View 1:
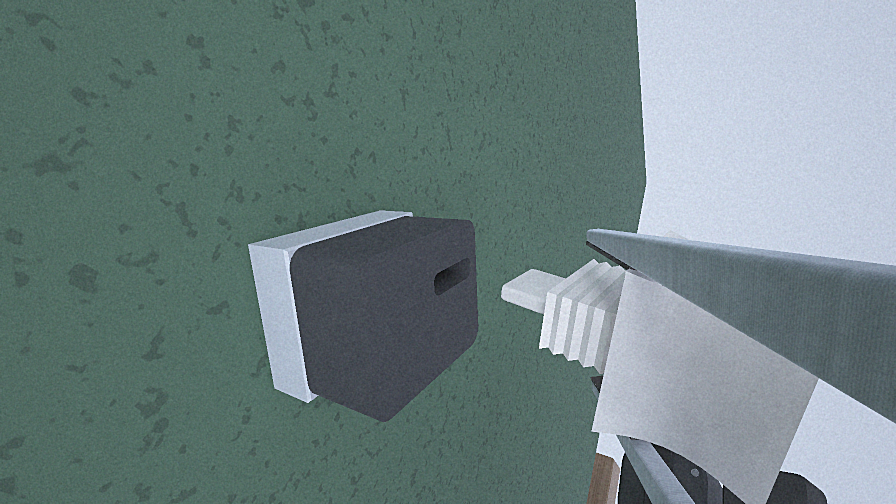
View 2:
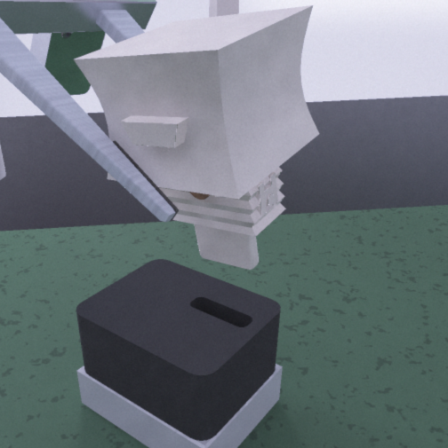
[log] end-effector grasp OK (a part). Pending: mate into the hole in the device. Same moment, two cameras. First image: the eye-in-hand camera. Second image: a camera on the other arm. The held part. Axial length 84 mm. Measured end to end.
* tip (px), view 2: (228, 260)
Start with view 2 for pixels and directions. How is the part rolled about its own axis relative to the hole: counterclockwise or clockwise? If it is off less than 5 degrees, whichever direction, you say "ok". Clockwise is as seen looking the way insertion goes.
ok
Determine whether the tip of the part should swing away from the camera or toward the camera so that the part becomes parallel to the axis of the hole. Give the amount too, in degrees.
toward, 3.0 degrees
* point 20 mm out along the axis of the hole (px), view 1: (497, 282)
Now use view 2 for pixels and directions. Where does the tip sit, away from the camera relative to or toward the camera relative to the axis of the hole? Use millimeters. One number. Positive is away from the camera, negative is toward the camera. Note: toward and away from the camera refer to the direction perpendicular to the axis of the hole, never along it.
-3
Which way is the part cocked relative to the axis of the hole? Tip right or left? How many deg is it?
right, 9.2 degrees
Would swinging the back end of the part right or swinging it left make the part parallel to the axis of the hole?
right
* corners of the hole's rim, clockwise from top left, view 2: (186, 304), (199, 295), (255, 318), (243, 329)
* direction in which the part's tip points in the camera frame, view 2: [0.20, 0.84, 0.51]
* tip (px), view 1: (517, 283)
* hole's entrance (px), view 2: (220, 311)
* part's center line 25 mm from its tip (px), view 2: (219, 203)
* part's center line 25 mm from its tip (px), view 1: (580, 303)
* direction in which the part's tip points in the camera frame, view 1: [-0.78, -0.24, 0.58]
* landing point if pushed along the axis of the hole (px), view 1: (458, 274)
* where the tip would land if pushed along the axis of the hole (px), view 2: (227, 315)
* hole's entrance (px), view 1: (453, 275)
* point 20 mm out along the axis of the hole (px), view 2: (221, 270)
